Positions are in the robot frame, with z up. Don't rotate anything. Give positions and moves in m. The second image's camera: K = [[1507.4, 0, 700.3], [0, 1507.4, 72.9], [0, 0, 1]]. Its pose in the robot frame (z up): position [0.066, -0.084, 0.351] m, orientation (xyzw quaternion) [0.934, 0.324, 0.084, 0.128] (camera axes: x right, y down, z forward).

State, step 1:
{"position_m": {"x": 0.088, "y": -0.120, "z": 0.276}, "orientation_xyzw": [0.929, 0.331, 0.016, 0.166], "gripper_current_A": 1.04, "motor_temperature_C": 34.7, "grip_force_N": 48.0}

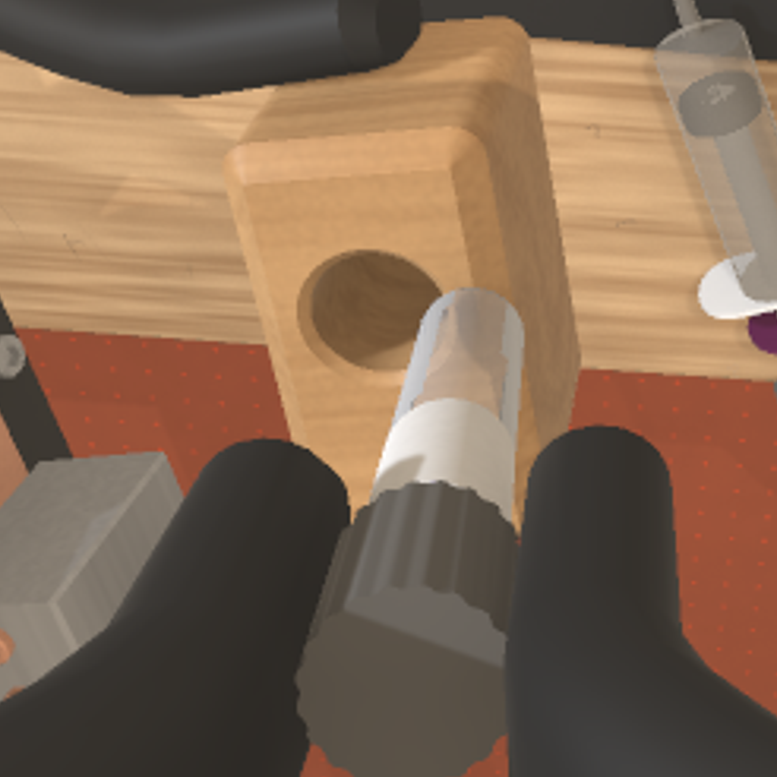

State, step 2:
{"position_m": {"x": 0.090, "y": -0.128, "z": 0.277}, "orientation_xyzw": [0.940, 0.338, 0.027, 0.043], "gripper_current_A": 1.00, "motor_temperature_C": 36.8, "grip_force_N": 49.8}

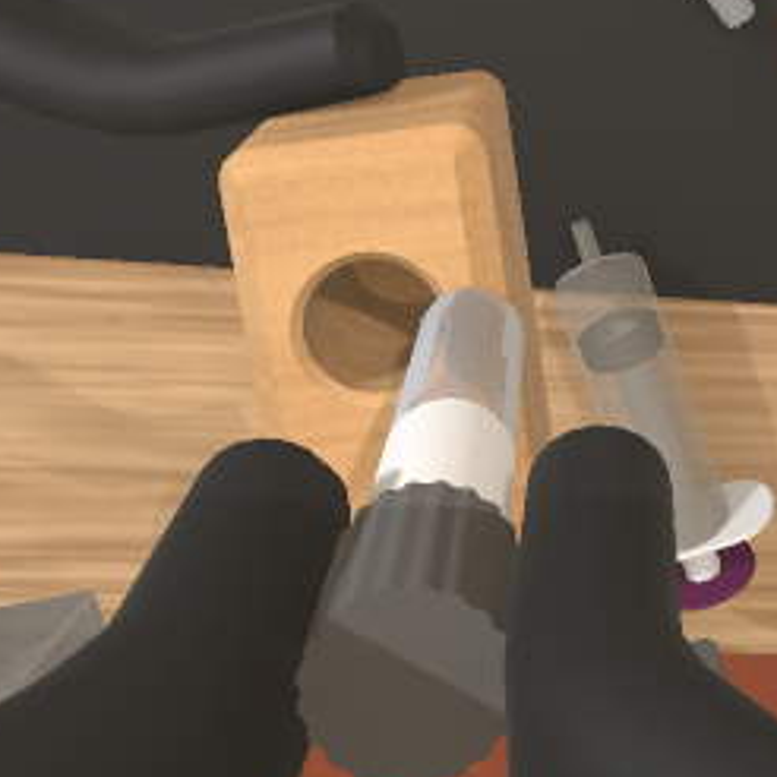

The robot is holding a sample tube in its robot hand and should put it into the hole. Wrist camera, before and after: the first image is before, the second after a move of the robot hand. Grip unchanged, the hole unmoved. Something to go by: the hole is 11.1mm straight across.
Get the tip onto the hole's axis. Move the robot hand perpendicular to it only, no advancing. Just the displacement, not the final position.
{"x": -0.006, "y": -0.005, "z": 0.000}
